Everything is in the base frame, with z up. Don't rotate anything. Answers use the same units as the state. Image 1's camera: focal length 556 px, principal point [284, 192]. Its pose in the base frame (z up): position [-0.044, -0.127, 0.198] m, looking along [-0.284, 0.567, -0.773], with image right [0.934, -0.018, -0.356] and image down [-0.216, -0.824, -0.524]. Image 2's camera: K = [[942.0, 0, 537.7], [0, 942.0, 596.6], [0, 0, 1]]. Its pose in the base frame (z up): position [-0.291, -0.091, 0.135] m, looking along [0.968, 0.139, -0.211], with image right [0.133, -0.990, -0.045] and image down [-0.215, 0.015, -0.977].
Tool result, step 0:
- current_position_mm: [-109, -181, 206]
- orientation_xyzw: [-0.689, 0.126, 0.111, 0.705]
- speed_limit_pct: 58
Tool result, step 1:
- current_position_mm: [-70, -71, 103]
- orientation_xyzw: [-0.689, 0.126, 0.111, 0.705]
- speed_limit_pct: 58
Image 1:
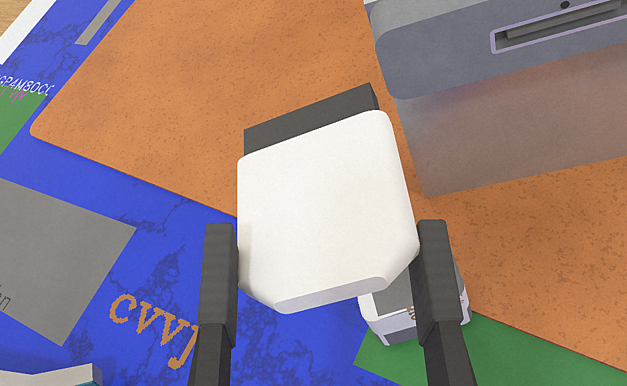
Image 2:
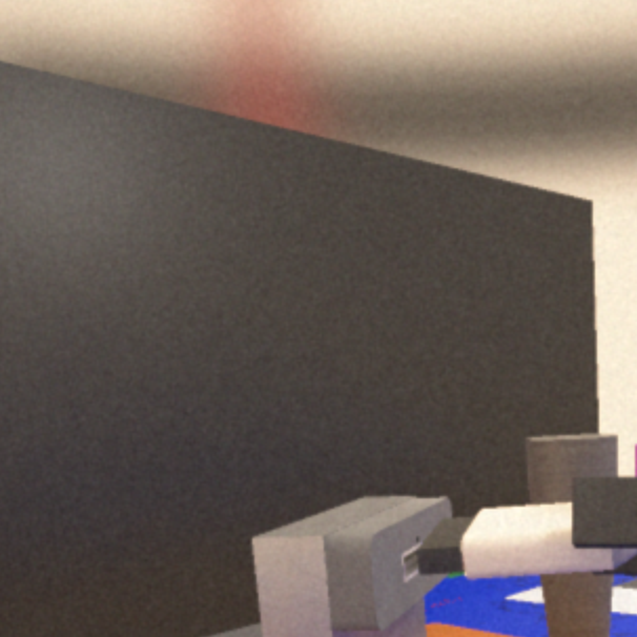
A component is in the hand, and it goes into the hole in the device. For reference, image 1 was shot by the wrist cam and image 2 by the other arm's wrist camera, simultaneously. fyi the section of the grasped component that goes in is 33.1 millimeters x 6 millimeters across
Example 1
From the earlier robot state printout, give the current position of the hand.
[-70, -71, 103]

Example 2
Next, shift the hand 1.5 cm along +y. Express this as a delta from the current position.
[0, 15, 0]

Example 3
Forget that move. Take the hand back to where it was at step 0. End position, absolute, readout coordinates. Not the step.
[-109, -181, 206]

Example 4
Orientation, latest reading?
[-0.689, 0.126, 0.111, 0.705]
